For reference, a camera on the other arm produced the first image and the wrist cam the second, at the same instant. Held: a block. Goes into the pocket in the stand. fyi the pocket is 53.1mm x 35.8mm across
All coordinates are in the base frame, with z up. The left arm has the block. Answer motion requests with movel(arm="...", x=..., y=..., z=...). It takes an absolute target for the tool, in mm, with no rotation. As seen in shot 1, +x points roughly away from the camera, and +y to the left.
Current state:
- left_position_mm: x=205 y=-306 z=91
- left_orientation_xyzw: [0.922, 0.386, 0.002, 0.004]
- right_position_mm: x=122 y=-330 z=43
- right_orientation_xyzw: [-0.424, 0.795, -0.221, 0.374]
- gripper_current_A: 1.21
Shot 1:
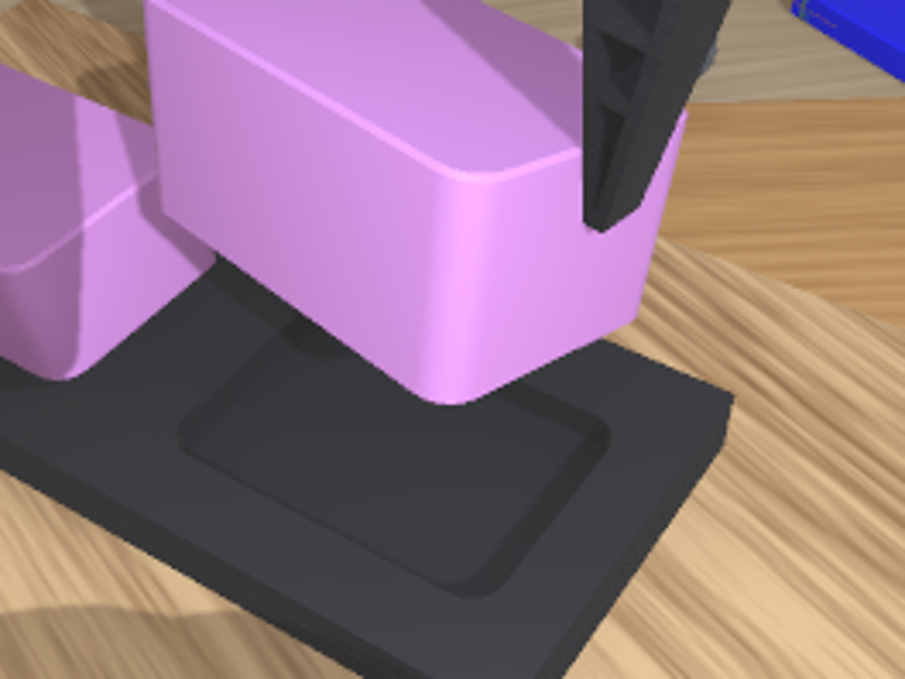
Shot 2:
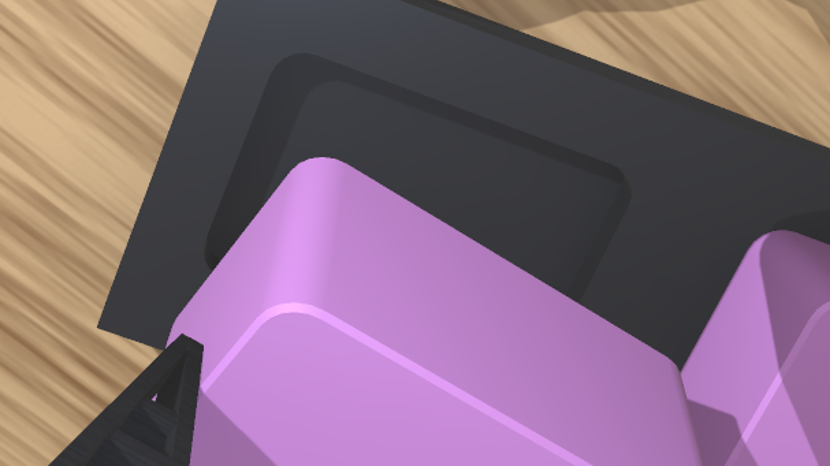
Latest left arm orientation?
[0.922, 0.386, 0.002, 0.004]

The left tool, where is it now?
x=205 y=-306 z=91
